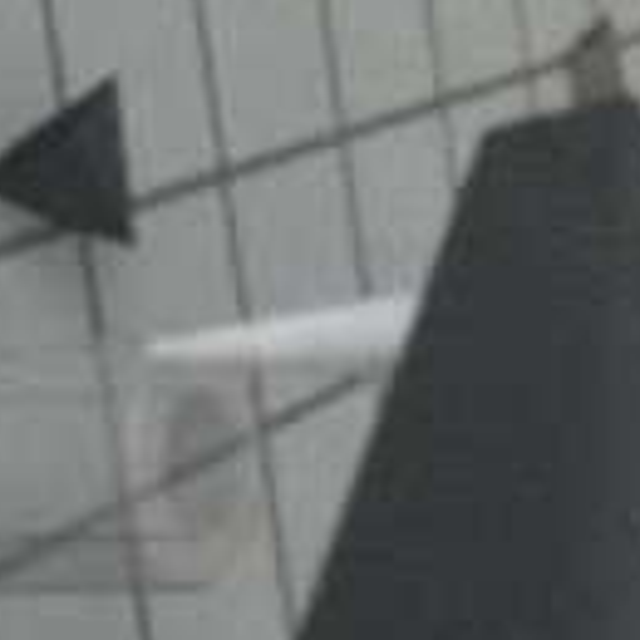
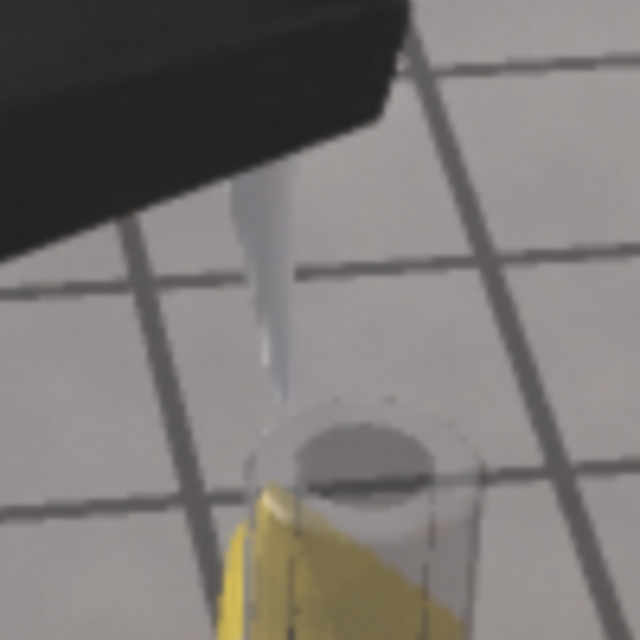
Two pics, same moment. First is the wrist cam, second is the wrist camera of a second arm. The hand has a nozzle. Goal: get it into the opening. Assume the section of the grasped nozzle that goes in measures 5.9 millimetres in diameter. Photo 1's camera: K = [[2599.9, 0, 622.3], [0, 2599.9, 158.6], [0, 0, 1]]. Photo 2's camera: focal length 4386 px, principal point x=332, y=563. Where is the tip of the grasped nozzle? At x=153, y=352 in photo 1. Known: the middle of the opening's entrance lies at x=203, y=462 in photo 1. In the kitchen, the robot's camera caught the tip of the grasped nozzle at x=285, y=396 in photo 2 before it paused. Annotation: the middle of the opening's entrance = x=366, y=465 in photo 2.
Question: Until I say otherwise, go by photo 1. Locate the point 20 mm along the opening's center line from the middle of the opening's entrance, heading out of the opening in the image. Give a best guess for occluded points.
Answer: x=525, y=450
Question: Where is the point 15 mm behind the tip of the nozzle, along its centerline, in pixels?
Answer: x=378, y=338
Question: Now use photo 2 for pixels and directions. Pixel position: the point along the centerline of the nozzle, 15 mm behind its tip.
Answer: x=261, y=194
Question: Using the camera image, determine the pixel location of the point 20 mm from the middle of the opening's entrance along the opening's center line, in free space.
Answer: x=380, y=192
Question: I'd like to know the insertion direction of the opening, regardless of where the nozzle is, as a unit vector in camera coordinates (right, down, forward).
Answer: [-0.04, 0.78, 0.63]
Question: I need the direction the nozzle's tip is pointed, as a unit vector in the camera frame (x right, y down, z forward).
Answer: [0.09, 0.78, 0.62]
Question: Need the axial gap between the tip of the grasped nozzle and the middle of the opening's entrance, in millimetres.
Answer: 0.2 mm
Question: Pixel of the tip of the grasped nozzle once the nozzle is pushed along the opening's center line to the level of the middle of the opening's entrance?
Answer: x=285, y=399
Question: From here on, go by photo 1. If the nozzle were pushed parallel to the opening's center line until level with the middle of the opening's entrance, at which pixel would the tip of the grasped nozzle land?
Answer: x=149, y=352
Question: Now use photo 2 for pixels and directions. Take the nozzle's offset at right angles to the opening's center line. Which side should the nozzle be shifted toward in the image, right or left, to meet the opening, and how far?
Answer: Right, 5.1 mm
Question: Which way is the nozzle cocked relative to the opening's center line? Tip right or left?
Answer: Right
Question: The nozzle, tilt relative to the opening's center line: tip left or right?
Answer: Right
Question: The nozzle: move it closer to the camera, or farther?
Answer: Closer
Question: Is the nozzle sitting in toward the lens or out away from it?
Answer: out
